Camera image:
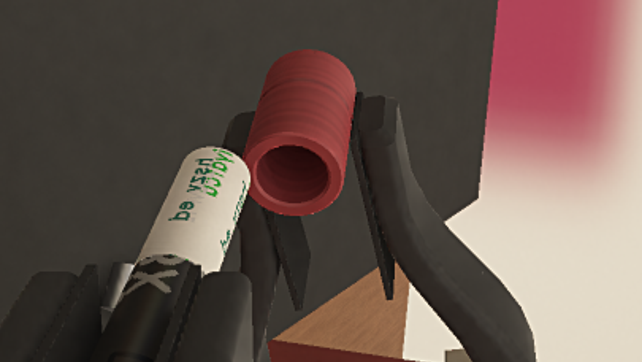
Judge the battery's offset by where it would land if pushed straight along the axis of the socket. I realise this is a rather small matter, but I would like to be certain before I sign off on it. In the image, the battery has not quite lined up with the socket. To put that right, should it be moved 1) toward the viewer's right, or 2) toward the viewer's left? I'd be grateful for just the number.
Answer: 1
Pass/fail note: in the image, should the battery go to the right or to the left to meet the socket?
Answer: To the right
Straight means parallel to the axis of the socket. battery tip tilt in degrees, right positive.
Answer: 3
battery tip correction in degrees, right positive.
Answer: -3
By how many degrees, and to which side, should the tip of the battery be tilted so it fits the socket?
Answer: 3° to the left
